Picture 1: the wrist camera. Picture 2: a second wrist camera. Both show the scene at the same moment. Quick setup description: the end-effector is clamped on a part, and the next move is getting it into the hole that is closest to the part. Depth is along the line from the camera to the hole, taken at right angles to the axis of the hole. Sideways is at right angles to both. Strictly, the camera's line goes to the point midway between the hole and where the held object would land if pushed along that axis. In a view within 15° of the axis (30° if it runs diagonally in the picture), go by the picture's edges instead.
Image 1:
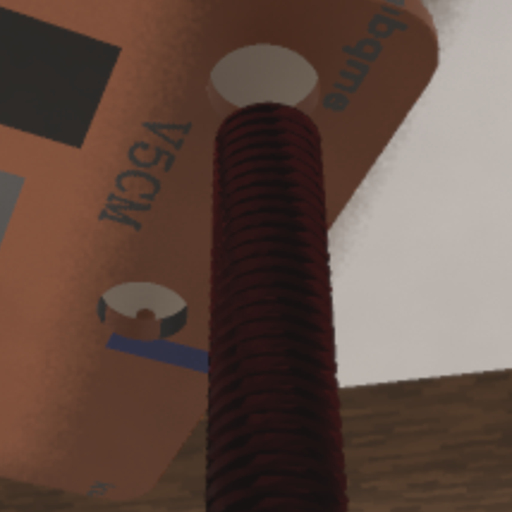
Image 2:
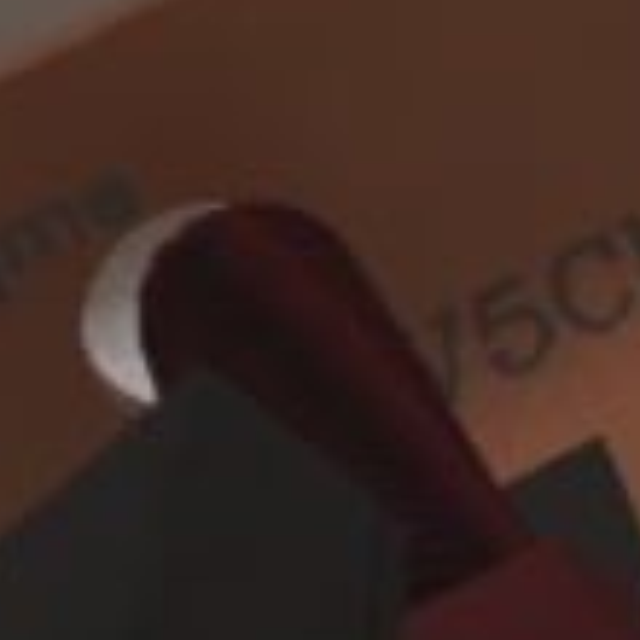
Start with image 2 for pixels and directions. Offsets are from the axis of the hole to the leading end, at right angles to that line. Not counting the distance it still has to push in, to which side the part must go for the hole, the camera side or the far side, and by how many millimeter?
To the far side, 2.0 mm.

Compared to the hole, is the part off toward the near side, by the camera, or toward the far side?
Toward the near side, 2.0 mm.
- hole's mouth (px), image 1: (263, 90)
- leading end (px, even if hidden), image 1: (267, 140)
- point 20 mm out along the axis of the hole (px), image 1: (262, 182)
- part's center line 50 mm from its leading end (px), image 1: (274, 429)
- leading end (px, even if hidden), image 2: (250, 309)
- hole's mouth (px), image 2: (205, 319)
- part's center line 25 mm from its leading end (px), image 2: (312, 442)
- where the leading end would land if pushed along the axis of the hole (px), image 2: (234, 275)
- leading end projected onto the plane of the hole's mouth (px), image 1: (267, 109)
